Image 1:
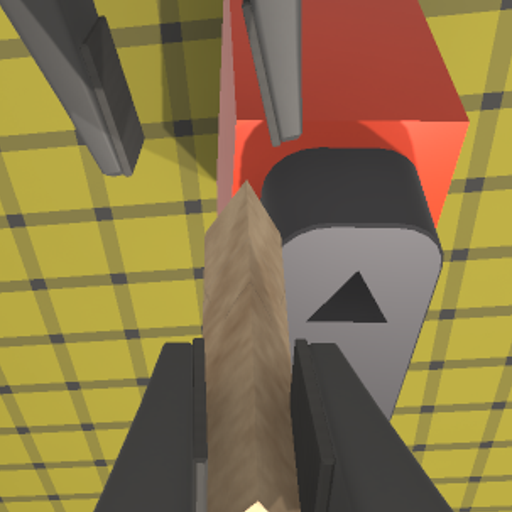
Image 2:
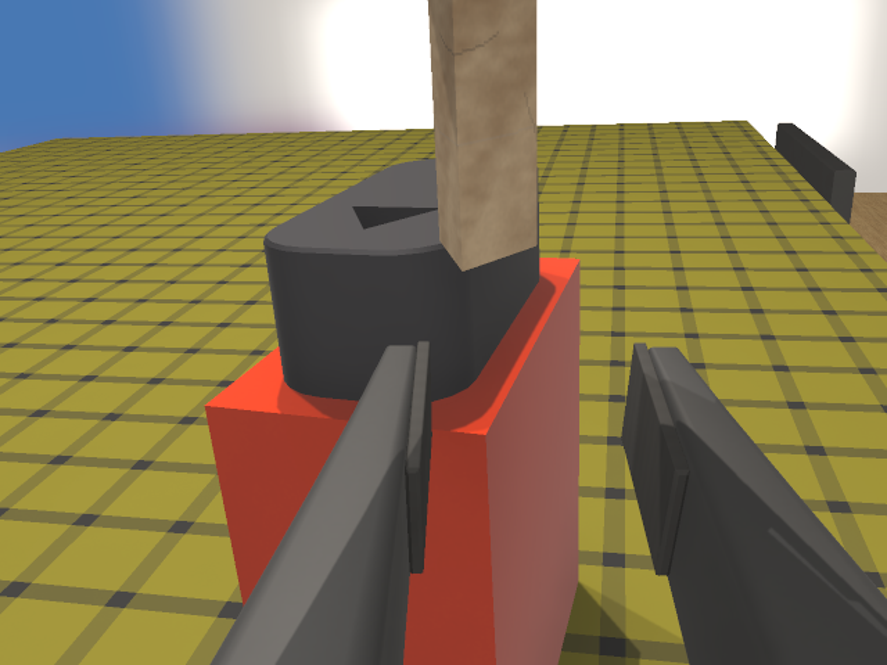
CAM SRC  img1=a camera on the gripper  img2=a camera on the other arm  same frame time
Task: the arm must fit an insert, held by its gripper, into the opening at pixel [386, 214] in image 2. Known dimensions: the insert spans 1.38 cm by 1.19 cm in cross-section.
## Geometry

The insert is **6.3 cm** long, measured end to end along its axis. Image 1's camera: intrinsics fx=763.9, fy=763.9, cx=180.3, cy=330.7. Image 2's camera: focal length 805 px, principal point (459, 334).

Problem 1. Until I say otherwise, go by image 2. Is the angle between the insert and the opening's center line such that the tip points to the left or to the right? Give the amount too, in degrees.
Left, 1°
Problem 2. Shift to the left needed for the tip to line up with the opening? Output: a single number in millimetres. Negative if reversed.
13.4
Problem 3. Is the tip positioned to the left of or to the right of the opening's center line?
Right
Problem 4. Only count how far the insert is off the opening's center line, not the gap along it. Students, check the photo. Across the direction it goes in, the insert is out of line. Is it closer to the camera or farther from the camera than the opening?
Closer
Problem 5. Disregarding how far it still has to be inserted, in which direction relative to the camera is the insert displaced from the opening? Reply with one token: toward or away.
toward
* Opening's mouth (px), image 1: (350, 305)
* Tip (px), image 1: (244, 216)
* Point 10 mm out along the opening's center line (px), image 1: (357, 342)
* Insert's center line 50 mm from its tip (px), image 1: (251, 449)
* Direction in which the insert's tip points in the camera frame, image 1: [0.04, -0.73, 0.69]
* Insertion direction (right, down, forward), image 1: [0.02, -0.74, 0.67]
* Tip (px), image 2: (479, 252)
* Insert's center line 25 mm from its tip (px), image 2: (473, 54)
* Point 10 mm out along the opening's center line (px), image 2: (381, 154)
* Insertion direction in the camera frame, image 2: [0.05, 0.92, 0.38]
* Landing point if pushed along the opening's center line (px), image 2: (480, 261)
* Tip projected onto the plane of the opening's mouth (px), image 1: (243, 211)
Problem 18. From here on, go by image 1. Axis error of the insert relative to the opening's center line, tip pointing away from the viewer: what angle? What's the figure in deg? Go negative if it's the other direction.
1
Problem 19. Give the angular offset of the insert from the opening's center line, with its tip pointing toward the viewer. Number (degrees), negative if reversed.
-1
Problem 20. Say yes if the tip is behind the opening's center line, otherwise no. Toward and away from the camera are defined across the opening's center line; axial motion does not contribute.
No
